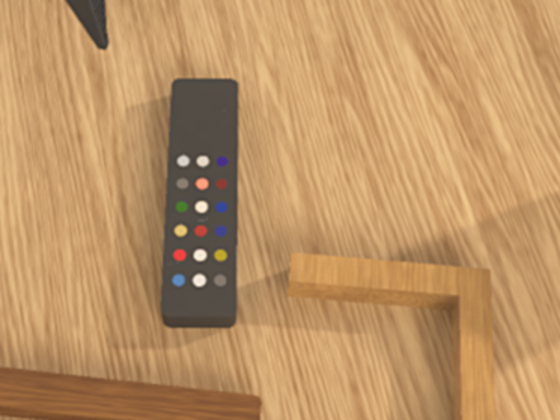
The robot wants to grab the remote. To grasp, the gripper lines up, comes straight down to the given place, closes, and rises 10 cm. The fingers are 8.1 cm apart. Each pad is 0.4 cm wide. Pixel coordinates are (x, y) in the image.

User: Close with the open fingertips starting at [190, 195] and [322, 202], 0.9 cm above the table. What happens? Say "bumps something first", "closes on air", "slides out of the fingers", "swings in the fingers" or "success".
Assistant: bumps something first
